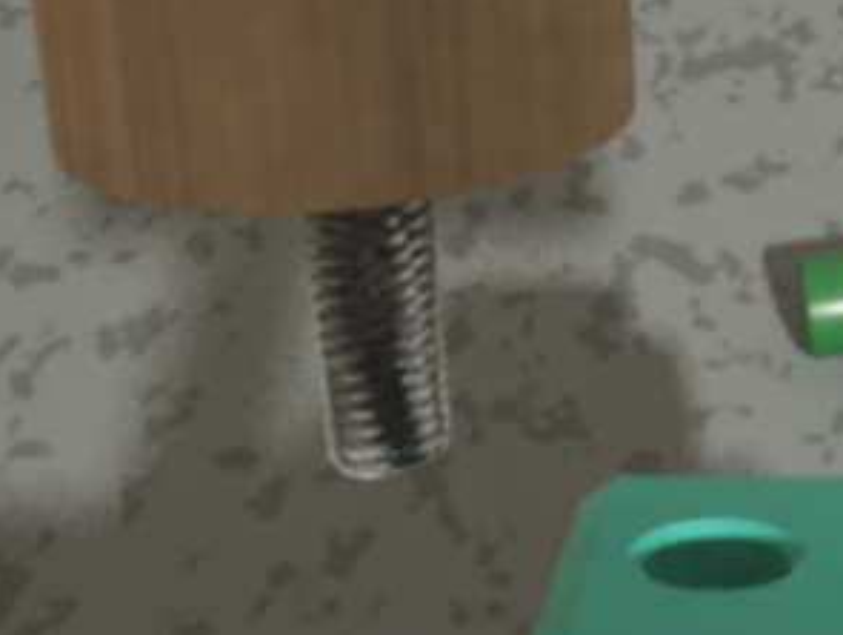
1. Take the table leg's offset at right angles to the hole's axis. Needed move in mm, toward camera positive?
8.7 mm
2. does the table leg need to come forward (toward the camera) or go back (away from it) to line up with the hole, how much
forward, 8.7 mm
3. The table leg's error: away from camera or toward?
Away from the camera.
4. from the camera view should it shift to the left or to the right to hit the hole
to the right
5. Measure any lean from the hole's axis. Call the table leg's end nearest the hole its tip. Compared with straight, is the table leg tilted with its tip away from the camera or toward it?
It's tilted with its tip away from the camera.
